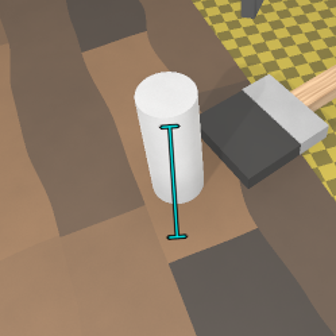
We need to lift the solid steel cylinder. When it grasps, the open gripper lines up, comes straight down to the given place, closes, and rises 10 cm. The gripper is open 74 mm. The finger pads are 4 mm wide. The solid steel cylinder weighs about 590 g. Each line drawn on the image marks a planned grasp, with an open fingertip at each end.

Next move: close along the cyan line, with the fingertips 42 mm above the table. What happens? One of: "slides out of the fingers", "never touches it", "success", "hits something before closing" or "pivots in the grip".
hits something before closing
